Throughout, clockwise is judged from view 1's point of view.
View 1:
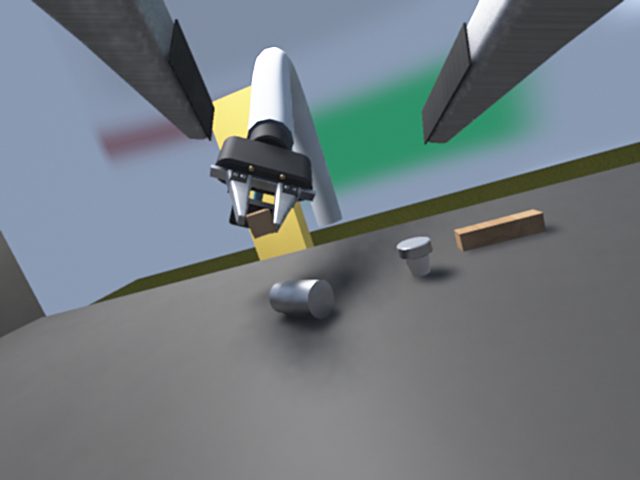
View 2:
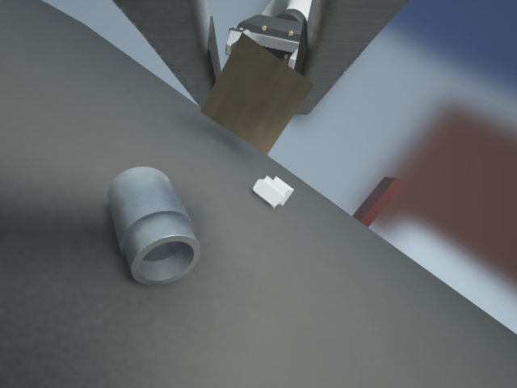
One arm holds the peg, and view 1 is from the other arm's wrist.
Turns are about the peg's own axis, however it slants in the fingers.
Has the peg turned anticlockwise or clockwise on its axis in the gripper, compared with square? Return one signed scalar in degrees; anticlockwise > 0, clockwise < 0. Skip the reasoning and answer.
32
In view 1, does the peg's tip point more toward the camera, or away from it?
Toward
